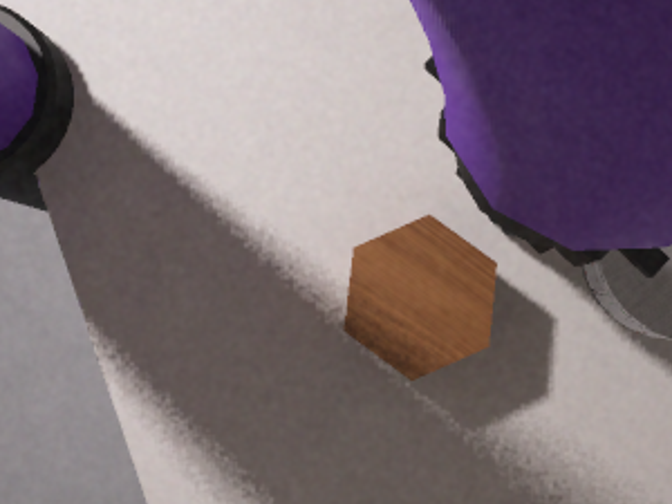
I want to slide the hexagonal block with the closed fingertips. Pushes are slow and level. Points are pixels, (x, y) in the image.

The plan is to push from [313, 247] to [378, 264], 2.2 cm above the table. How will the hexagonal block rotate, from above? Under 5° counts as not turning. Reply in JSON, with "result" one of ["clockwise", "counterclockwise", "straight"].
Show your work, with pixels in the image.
In the image, it goes mostly right.
The center of mass is at [420, 297].
The push's line passes above the center of mass.
Pushing right, above the center of mass, turns it clockwise.
Answer: {"result": "clockwise"}
